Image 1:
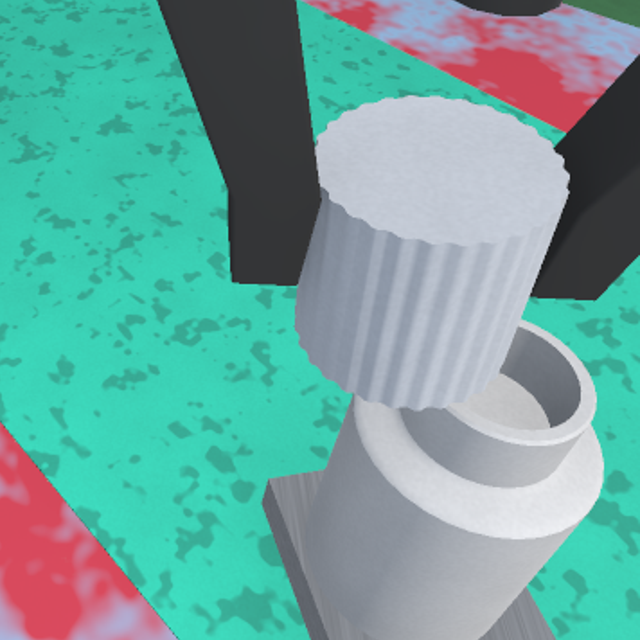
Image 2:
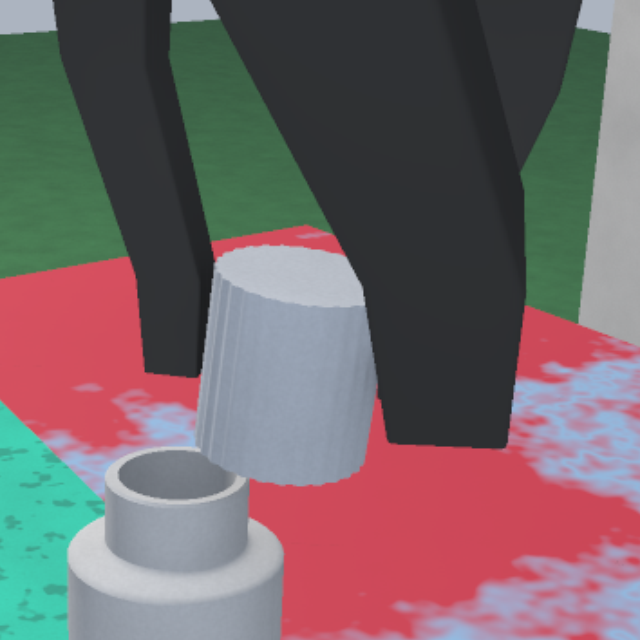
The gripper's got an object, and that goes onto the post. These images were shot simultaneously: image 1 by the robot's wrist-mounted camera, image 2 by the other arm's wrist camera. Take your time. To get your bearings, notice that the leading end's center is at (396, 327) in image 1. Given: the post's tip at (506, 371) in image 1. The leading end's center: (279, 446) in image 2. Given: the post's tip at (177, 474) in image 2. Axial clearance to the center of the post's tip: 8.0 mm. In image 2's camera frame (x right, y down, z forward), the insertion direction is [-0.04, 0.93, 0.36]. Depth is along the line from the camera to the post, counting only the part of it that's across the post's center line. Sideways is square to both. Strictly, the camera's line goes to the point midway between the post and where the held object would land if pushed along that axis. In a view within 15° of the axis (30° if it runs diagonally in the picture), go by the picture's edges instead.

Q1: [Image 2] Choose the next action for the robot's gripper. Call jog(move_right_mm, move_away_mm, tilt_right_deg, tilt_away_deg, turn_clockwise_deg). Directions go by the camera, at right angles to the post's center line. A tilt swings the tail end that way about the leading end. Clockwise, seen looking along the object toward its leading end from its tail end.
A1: jog(-17.6, 4.9, -5, 2, 0)
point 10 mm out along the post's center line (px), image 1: (530, 329)
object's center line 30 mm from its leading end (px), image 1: (433, 170)
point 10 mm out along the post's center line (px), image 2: (178, 421)
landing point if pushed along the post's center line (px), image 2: (277, 488)
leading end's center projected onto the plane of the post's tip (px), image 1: (383, 360)
